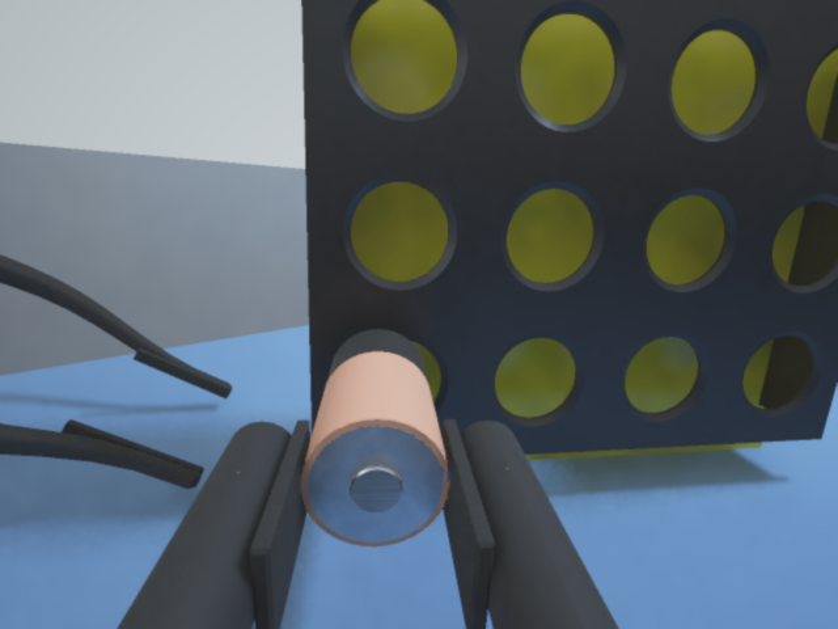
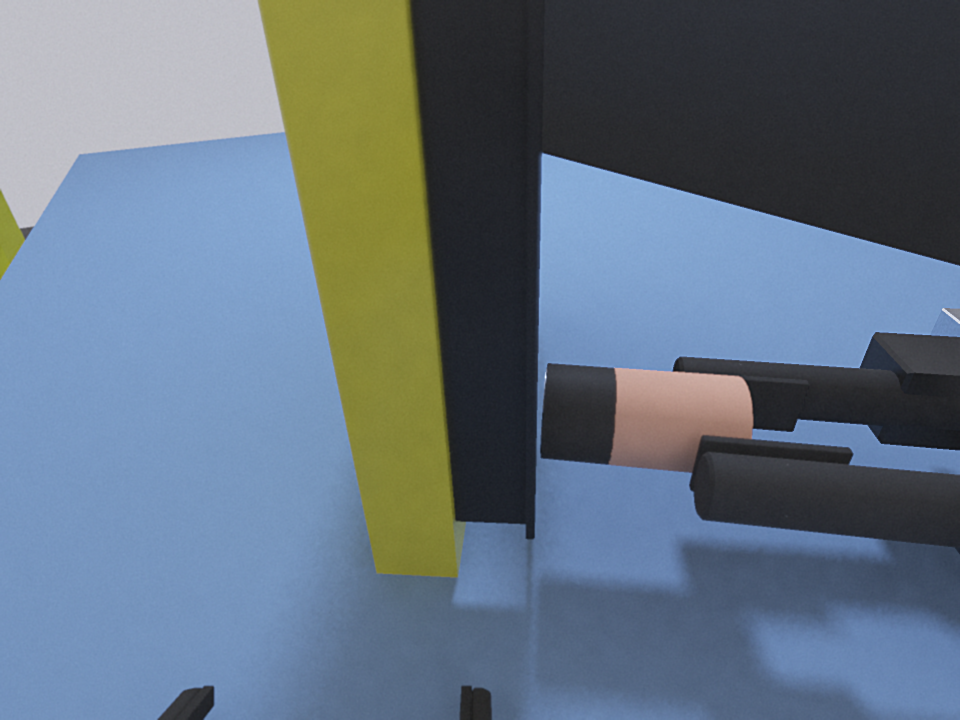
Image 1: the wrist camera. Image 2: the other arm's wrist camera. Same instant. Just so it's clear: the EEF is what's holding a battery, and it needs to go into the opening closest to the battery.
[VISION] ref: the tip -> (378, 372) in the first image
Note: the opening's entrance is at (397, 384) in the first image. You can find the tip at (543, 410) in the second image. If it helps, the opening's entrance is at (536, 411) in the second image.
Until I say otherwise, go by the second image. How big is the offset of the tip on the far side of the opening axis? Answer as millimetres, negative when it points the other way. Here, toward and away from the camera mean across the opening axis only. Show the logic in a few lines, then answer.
The second image: tip at (543, 410), opening at (536, 411)
The first image: tip at (378, 372), opening at (397, 384)
Let g be the gap along the axis, d the offset away from the second image's camera, and s the offset downward in the second image
s ≈ -0.3 mm
In the second image it looks 1.9 mm out along the axis: 1.0 g - 0.01 d = 1.9
In the first image it looks -4.6 mm out along the axis: 0.4 g + 0.71 d + 0.57 s = -4.6
Solving: g = 1.8 mm, d = -7.3 mm
Answer: -7.3

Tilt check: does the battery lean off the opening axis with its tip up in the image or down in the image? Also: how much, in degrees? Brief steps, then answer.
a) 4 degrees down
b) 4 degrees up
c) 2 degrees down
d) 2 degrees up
Tip at (543, 410)
50 mm back along its center line: (736, 426)
If it were straight, that would be at (733, 414)
The difference has a component of 11.8 px down in the image
At about 3.83 px/mm, that's 11.8 / 3.83 = 3.1 mm
Its rear end leans asin(3.1 / 50) = 4° that way, so its tip points up in the image
Answer: b

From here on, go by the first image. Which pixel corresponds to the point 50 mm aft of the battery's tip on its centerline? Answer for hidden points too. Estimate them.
(376, 486)

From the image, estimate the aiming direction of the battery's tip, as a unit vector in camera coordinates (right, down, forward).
[-0.08, -0.27, 0.96]

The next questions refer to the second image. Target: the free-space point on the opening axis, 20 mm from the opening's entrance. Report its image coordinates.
(607, 412)

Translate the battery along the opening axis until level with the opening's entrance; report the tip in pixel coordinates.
(536, 410)

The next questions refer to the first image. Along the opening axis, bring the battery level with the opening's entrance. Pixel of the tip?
(377, 370)

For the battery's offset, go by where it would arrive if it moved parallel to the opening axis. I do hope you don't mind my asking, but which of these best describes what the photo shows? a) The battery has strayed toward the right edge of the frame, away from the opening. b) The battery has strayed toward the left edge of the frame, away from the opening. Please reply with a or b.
b
